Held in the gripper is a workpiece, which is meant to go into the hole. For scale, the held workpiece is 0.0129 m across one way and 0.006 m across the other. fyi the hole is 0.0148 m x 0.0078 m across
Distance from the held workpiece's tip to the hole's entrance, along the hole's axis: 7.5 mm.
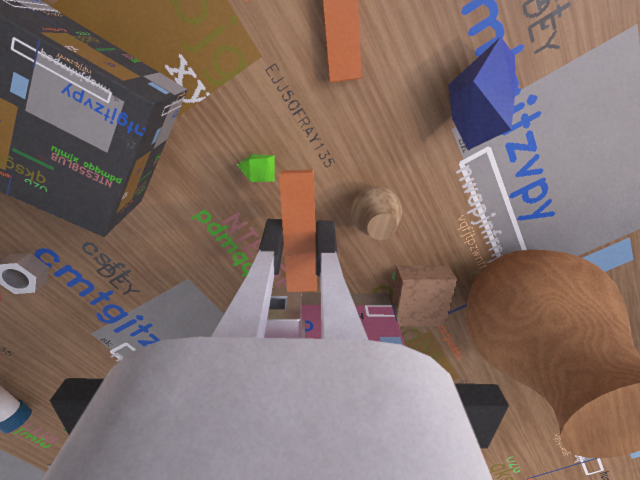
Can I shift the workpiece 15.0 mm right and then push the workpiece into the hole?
No. That move goes the wrong way. Tilt the workpiece's rear end 3° right and 6° closer to the camera, pivoting on its tip. Move the workpiece 15.0 mm left. Then guide it straight in.
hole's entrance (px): [268, 302]
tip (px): [302, 288]
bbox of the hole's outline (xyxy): [251, 296, 285, 308]
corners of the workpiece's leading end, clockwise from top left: [289, 285], [315, 285], [315, 291], [288, 292]
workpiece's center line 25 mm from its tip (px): [299, 237]
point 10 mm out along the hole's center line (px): [267, 284]
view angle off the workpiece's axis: 57°
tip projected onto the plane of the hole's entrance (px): [302, 301]
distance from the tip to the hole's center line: 15.0 mm
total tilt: 6°
